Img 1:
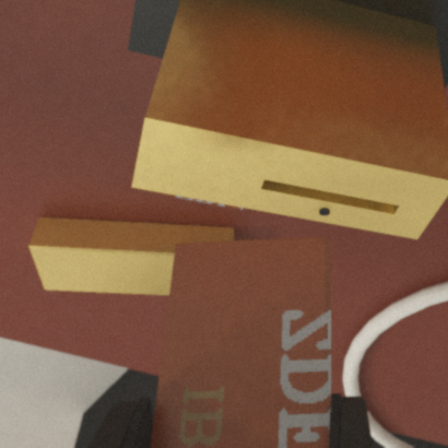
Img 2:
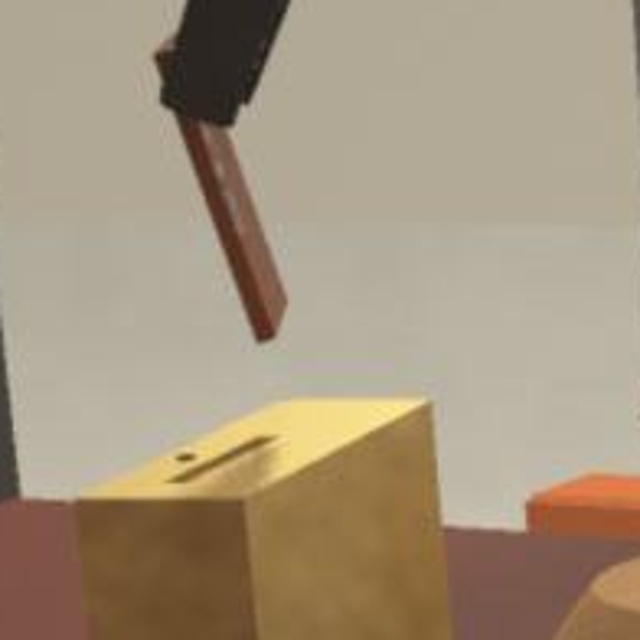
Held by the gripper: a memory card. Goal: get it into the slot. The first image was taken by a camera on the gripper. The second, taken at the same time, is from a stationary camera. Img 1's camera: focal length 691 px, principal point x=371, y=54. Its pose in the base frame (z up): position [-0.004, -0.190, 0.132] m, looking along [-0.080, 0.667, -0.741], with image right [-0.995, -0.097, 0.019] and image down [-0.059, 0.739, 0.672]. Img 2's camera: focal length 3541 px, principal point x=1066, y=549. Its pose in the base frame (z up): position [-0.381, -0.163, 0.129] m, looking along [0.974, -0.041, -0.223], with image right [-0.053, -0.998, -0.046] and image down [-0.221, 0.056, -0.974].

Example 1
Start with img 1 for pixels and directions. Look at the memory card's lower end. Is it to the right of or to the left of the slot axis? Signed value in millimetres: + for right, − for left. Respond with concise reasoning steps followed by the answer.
Leading end at x=254, y=241, slot at x=331, y=197
Gap along the axis ≈ 12.4 mm
Pushed straight in, it lands at x=262, y=178
Its miss has a component of 70.5 px left
Scale that way ≈ 5.81 px/mm
Offset = 70.5 / 5.81 = 12.1 mm
Final answer: -12.1
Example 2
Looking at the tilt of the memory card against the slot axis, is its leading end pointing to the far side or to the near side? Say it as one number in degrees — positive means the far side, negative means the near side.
-14
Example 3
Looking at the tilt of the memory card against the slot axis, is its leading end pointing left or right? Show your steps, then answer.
Leading end at x=254, y=241
20 mm back along its center line: x=246, y=381
If it were straight, that would be at x=238, y=370
The difference has a component of 6.8 px right
At about 7.33 px/mm, that's 6.8 / 7.33 = 0.9 mm
Its tail end leans asin(0.9 / 20) = 3° that way, so its leading end points left
Final answer: Left
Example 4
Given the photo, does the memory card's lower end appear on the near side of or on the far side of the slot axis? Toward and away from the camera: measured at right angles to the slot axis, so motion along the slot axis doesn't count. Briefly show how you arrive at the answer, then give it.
Img 1: leading end at x=254, y=241, slot at x=331, y=197
Img 2: leading end at x=273, y=323, slot at x=222, y=459
Let g be the gap along the axis, d the offset away from img 1's camera, and s the offset to the right in img 1
s ≈ -12.1 mm
In img 1 it looks 7.0 mm out along the axis: 0.81 g + 0.59 d + 0.04 s = 7.0
In img 2 it looks 6.8 mm across the axis (right is positive): -0.98 d - 0.21 s = 6.8
Solving: g = 12.4 mm, d = -4.3 mm
Final answer: Near side
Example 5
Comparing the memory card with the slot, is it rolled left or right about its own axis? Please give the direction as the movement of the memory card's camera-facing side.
Left
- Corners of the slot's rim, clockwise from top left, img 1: x=264, y=179, x=399, y=205, x=394, y=214, x=260, y=189
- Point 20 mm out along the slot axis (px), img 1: x=328, y=304
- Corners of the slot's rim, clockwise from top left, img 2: x=160, y=483, x=257, y=436, x=281, y=436, x=185, y=483
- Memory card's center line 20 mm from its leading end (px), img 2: x=210, y=148
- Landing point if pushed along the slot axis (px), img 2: x=284, y=435
